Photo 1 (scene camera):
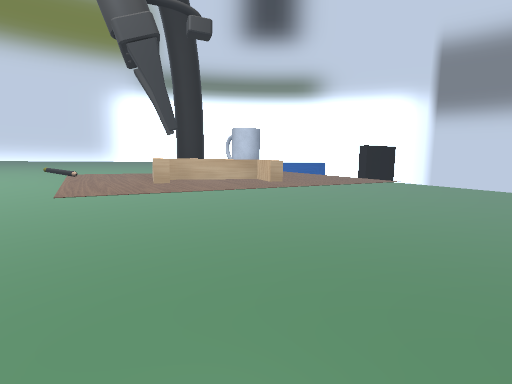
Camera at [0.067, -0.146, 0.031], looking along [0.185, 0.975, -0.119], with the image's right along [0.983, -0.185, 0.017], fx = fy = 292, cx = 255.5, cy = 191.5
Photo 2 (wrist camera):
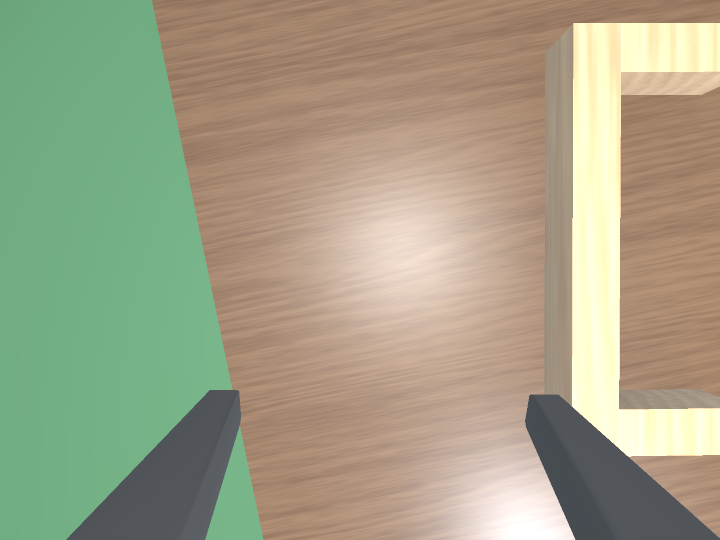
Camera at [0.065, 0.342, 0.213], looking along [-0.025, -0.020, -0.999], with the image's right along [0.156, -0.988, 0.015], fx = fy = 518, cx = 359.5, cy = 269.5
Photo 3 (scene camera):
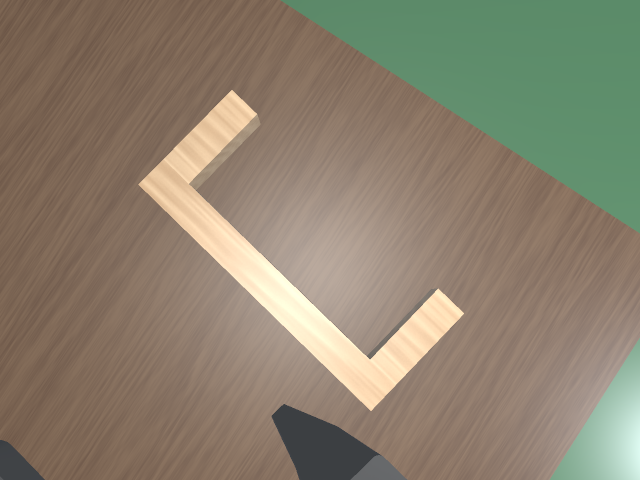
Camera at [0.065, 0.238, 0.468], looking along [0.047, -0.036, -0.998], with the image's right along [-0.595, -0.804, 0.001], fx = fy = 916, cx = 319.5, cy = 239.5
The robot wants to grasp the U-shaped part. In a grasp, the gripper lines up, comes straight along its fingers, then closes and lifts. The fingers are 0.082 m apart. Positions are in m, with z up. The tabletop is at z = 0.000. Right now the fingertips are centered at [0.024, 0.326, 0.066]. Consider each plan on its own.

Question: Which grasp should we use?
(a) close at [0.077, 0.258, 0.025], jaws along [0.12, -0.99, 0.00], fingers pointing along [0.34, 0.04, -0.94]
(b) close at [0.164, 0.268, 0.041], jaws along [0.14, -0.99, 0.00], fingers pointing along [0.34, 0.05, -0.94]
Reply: (a)

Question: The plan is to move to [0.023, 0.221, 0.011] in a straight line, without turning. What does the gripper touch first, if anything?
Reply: The U-shaped part

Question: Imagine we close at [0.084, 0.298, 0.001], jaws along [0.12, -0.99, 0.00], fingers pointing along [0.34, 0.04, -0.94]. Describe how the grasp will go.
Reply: A finger hits the U-shaped part on the way in.

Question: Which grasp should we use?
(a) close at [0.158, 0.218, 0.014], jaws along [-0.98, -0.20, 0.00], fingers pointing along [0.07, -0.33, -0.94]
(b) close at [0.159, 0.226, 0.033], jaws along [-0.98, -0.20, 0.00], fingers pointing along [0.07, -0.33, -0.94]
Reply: (a)

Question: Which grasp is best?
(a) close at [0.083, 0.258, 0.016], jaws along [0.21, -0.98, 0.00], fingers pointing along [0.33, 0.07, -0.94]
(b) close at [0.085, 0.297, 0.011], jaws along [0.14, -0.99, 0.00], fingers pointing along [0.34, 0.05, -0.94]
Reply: (a)
